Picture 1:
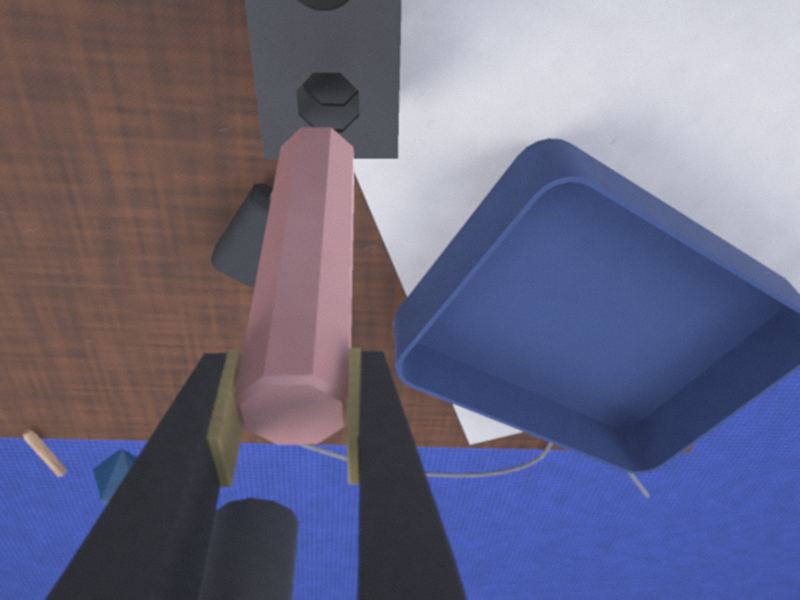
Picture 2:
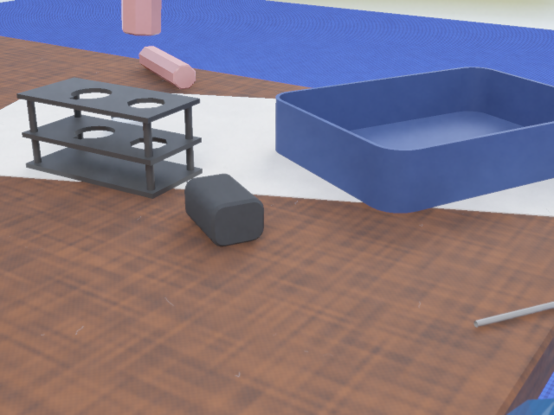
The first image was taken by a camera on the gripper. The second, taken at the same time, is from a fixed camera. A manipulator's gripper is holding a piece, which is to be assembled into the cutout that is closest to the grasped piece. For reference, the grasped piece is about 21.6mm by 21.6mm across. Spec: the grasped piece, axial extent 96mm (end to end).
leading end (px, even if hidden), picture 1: (318, 158)
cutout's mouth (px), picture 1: (328, 103)
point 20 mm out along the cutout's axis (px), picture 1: (325, 126)
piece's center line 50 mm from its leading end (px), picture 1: (308, 262)
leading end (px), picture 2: (141, 32)
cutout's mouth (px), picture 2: (146, 102)
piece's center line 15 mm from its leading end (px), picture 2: (141, 6)
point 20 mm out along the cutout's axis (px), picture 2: (144, 70)
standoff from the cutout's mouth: 43 mm
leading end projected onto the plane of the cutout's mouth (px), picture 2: (145, 103)
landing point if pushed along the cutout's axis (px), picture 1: (325, 104)
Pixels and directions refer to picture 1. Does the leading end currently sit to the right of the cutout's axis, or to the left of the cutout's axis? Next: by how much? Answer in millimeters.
left, 1 mm
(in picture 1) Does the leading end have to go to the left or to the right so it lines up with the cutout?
right
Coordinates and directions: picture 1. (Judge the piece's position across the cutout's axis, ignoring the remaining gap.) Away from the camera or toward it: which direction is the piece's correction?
Toward the camera.
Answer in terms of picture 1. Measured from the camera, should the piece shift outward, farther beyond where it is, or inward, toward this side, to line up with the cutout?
Inward
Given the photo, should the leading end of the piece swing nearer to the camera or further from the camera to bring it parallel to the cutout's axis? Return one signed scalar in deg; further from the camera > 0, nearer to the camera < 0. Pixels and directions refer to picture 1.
4
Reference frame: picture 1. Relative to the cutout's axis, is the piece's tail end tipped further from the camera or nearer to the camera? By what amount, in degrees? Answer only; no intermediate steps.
further, 4°
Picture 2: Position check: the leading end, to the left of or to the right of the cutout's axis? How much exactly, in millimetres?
0 mm
